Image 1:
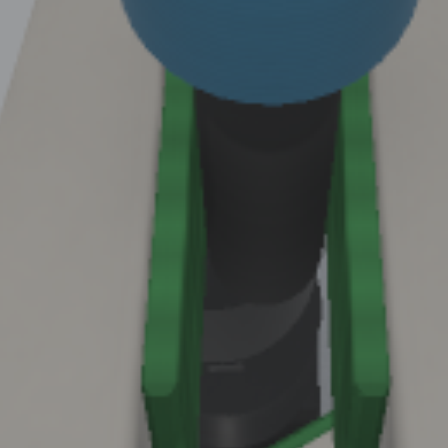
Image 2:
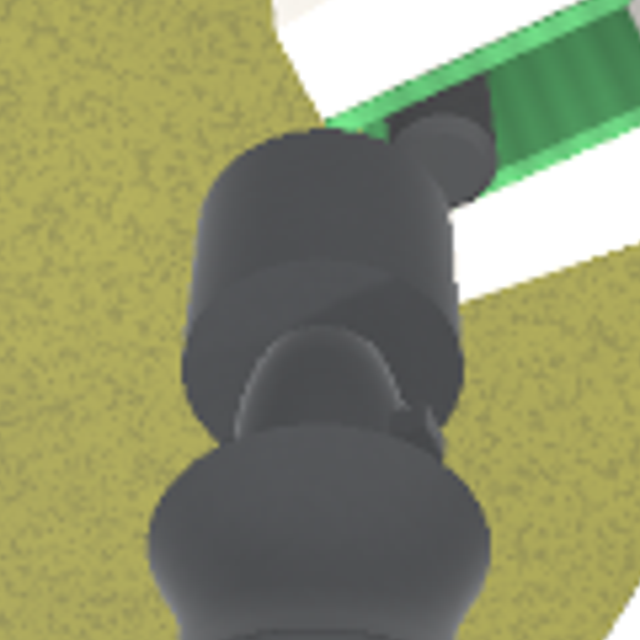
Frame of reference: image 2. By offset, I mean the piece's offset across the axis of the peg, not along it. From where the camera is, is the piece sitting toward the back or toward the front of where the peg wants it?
front
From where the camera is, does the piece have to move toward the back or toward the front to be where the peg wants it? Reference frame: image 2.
back
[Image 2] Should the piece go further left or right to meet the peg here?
right
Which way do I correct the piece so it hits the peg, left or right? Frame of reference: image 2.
right
